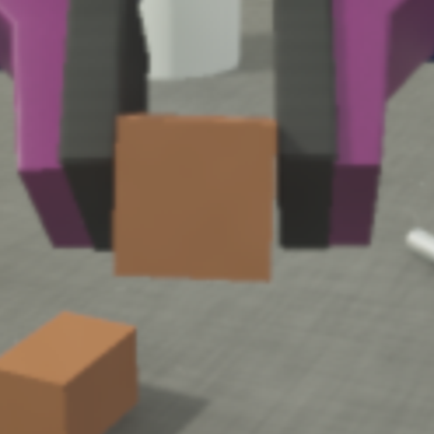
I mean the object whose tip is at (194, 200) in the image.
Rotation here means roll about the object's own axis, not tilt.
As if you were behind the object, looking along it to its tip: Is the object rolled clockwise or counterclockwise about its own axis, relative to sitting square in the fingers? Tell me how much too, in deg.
Counterclockwise, 3°
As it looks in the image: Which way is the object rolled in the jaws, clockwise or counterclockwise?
Clockwise
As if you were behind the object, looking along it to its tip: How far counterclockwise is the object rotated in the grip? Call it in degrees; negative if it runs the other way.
3
